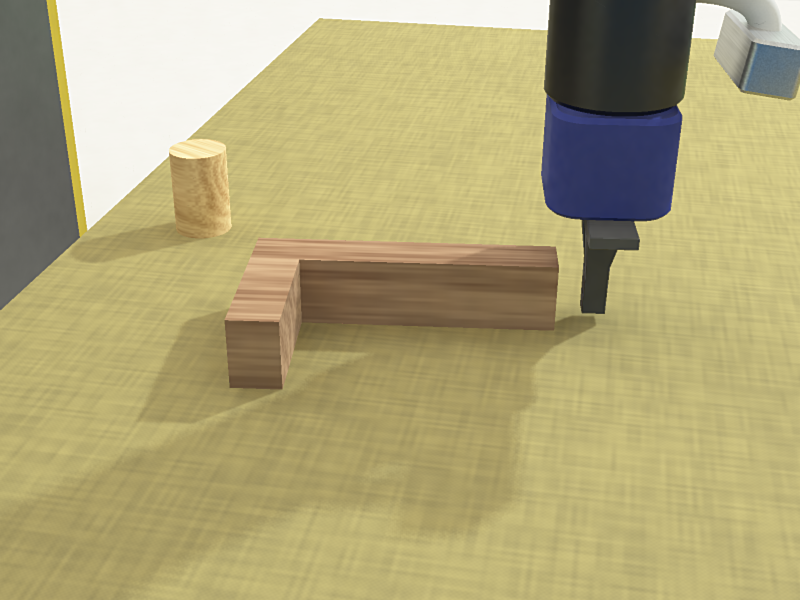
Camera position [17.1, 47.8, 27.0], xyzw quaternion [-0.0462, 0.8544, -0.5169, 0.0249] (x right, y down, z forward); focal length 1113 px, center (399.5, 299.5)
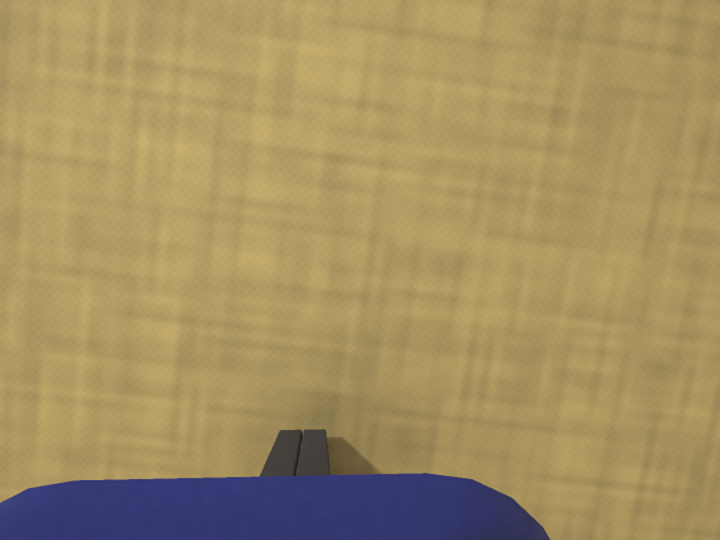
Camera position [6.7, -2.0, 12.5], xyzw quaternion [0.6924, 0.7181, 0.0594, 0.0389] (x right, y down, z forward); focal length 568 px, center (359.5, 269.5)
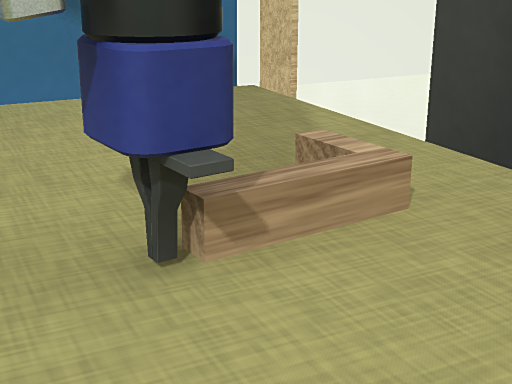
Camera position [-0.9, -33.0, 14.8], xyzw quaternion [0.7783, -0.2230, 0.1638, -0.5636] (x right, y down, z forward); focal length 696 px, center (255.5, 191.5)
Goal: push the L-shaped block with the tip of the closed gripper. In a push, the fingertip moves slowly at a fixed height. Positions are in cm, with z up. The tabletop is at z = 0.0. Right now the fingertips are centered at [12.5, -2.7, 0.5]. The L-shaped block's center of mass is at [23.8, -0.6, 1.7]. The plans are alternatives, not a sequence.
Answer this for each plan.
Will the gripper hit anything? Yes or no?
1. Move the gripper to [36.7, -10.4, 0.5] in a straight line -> Yes
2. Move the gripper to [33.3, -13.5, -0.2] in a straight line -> Yes
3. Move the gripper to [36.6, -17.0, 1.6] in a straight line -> Yes
